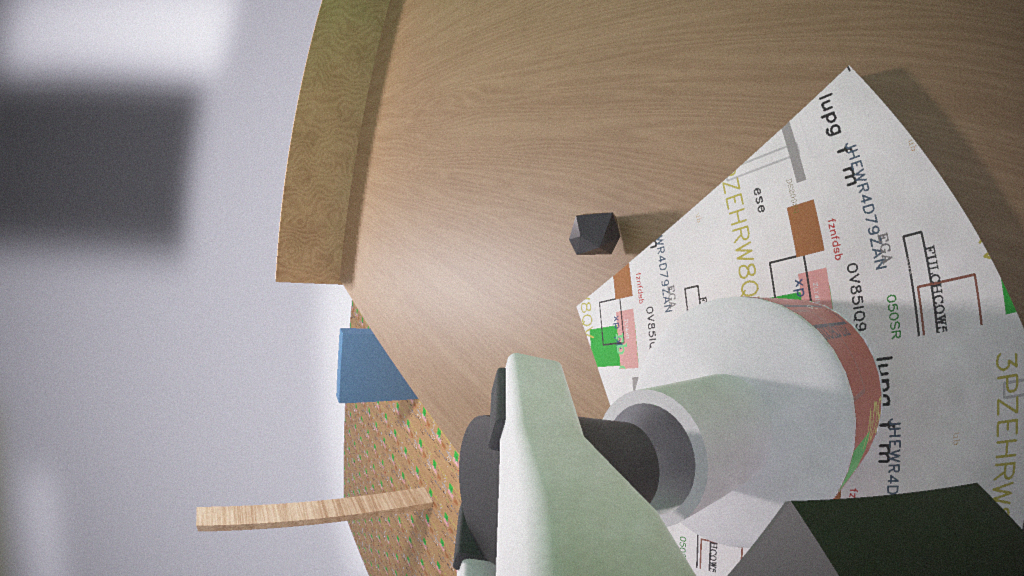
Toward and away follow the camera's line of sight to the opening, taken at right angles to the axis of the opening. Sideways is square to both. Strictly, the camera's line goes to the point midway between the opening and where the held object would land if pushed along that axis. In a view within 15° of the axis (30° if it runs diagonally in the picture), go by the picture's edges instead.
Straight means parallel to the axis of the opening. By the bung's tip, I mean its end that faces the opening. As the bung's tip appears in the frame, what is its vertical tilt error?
Tip tilted down
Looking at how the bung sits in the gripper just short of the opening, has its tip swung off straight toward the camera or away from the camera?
Its tip has swung 4° toward the camera.
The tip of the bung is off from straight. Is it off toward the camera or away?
toward
